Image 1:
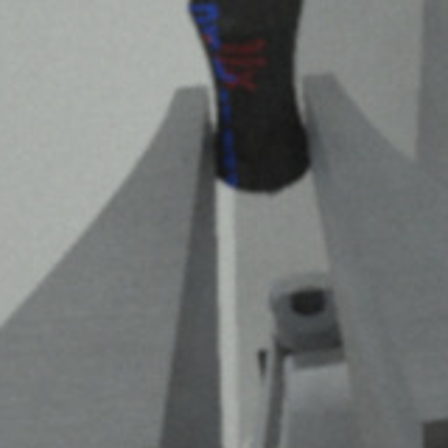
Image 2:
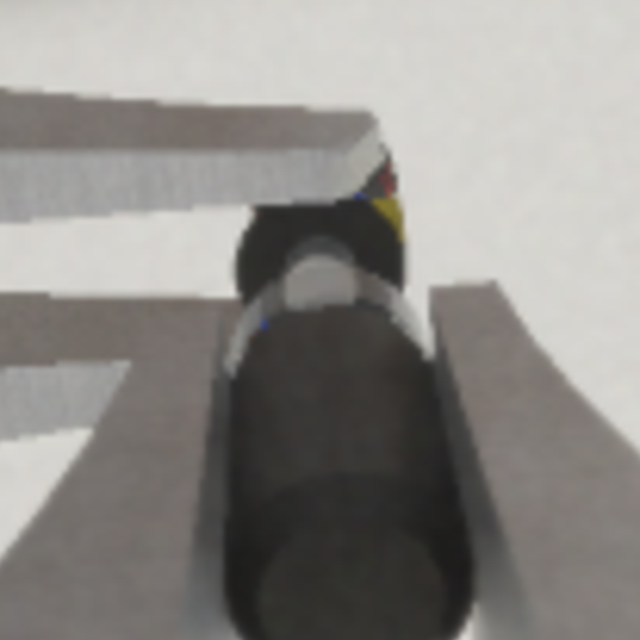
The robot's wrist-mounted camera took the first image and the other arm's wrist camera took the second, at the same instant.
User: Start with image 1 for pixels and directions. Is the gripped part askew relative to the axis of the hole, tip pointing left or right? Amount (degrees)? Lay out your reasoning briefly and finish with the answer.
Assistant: Tip at (265, 183)
30 mm back along its center line: (246, 10)
If it were straight, that would be at (248, 13)
The difference has a component of 1.3 px left
At about 7.97 px/mm, that's 1.3 / 7.97 = 0.2 mm
Its rear end leans asin(0.2 / 30) = 0° that way
So: 0 degrees
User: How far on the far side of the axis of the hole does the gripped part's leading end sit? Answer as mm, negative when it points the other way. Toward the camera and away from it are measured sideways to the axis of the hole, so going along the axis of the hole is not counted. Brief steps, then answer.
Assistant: Image 1: tip at (265, 183), hole at (308, 300)
Image 2: tip at (320, 290), hole at (330, 359)
Let g be the gap along the axis, d the offset away from image 1's camera, and s the offset to the right in image 1
s ≈ -5.3 mm
In image 1 it looks 17.4 mm out along the axis: 0.61 g + 0.79 d + 0.02 s = 17.4
In image 2 it looks -0.3 mm across the axis (right is positive): 1.0 d - 0.08 s = -0.3
Solving: g = 29.6 mm, d = -0.7 mm
So: -0.7
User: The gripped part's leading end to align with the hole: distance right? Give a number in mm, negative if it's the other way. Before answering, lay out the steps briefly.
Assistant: Tip at (265, 183), hole at (308, 300)
Gap along the axis ≈ 29.6 mm
Pushed straight in, it lands at (277, 306)
Its miss has a component of 31.5 px left
Scale that way ≈ 5.93 px/mm
Offset = 31.5 / 5.93 = 5.3 mm
So: +5.3
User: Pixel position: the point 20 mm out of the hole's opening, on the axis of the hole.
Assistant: (303, 221)
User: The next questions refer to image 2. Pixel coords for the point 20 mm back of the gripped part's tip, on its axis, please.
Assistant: (320, 219)
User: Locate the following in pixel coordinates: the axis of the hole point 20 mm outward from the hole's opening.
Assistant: (321, 265)
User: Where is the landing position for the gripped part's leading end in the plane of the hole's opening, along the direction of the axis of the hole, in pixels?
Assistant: (331, 432)
